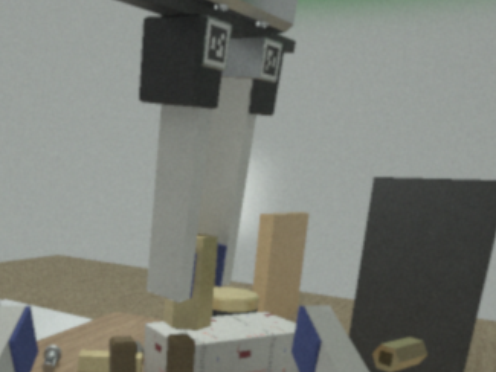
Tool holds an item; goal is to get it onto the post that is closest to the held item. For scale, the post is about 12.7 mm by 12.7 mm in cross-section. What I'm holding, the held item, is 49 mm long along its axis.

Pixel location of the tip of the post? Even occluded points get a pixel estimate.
[181, 336]

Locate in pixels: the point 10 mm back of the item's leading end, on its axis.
[188, 306]

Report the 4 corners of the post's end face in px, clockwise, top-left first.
[169, 333], [187, 332], [193, 338], [175, 339]

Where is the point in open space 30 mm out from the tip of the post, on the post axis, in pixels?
[184, 282]

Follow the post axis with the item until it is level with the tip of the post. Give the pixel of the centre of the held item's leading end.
[186, 333]

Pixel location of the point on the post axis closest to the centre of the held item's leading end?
[182, 327]

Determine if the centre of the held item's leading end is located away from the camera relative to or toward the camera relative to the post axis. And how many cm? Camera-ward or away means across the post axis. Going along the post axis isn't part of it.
Unclear from this view: somewhere between 0.40 cm away and 1.60 cm away. A closer look or another angle would help.
